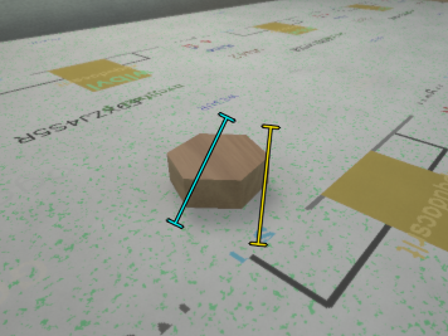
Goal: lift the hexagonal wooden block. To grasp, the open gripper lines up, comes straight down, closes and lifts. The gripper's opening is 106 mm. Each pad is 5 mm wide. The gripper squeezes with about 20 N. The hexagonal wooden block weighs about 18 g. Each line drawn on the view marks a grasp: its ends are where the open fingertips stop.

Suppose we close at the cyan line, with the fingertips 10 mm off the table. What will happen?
It's held firmly, and lifts cleanly.
